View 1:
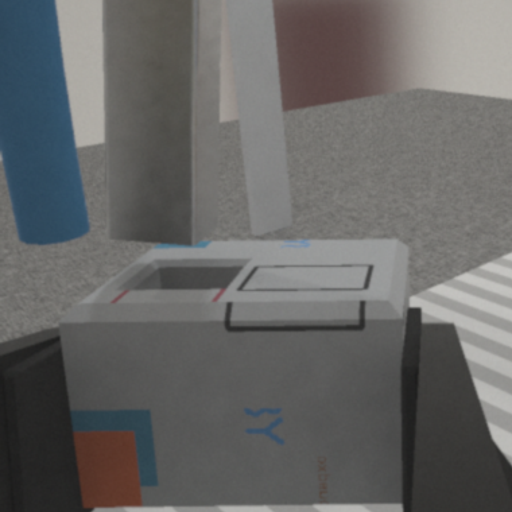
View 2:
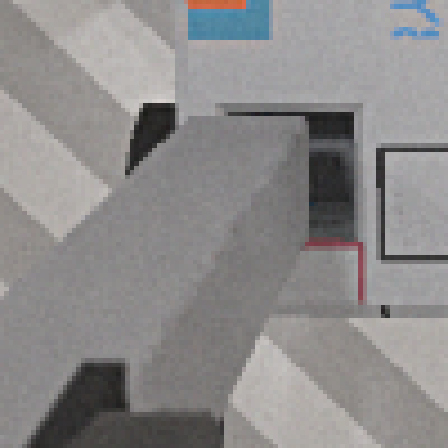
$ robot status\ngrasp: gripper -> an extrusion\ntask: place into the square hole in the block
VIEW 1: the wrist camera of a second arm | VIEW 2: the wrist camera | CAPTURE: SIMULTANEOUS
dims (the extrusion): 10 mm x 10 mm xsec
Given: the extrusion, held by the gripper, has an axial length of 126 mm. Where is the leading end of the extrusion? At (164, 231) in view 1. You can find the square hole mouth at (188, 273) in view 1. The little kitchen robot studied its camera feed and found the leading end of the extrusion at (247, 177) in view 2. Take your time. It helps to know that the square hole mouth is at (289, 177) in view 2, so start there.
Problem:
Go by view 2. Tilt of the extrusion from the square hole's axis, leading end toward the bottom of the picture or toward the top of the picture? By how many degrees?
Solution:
0.2° down
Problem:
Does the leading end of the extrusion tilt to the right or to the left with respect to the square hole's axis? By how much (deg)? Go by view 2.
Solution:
5.4° left
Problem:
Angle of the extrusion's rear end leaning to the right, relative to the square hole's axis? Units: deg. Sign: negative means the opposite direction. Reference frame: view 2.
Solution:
5.4
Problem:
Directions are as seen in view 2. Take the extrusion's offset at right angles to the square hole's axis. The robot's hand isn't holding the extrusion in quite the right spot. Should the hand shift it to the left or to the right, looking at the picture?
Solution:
It should shift it to the right.
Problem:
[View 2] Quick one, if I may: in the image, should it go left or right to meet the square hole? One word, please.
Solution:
right
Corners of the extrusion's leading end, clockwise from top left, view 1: (103, 239), (137, 218), (219, 225), (194, 246)
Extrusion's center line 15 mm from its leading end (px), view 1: (165, 103)
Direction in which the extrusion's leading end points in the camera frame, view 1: [-0.09, 0.97, 0.23]
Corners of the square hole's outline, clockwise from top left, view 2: (224, 113), (352, 113), (355, 242), (227, 241)
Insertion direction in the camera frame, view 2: [0.13, -0.12, 0.98]
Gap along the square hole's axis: 5 mm
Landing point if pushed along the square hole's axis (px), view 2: (258, 168)
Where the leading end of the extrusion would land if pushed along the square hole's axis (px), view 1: (168, 271)
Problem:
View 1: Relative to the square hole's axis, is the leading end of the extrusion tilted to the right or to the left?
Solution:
Left
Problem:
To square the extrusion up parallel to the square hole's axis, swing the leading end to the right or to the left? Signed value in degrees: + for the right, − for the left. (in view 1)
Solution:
5.1
